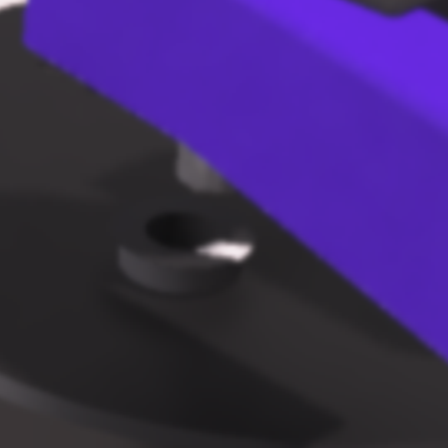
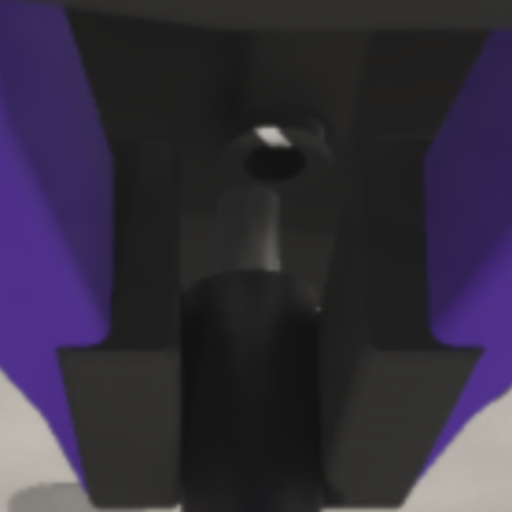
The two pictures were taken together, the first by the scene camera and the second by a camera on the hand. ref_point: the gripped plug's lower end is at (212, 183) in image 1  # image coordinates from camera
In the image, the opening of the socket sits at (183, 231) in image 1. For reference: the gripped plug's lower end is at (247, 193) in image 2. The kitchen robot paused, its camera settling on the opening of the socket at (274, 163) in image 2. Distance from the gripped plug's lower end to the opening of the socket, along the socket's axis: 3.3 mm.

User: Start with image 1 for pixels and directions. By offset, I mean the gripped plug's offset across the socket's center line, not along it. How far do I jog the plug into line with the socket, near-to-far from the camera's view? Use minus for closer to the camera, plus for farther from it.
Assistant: -1.7 mm
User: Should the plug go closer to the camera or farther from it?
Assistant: Closer
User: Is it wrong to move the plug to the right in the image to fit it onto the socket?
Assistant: Yes
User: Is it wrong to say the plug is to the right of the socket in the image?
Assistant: No
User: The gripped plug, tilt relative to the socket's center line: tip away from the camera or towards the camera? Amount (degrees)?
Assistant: 0.0 deg
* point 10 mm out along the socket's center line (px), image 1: (193, 111)
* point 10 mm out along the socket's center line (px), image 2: (275, 262)
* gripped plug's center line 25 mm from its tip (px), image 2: (250, 450)
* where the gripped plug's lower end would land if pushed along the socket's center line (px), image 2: (247, 160)
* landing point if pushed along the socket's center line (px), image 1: (209, 222)
